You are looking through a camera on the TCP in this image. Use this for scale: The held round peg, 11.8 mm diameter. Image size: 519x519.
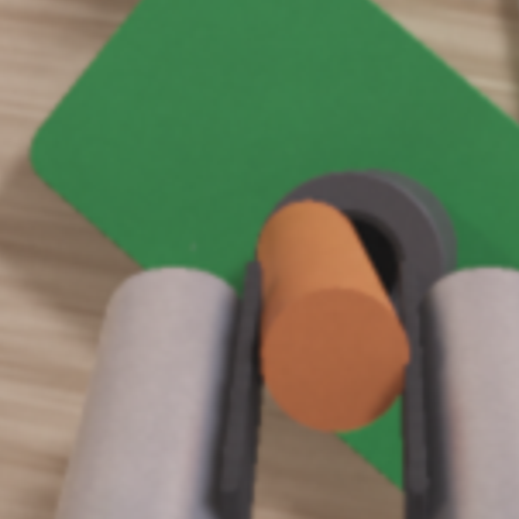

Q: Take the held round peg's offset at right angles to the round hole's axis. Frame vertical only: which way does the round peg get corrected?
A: Toward the bottom

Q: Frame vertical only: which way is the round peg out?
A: Toward the top

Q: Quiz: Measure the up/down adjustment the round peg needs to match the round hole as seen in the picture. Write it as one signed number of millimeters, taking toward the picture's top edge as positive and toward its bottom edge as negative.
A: -2.6 mm

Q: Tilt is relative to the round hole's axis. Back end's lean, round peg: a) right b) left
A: a

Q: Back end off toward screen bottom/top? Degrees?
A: Toward screen bottom, 5°

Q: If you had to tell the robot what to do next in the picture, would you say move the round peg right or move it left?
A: I'd say move it right.
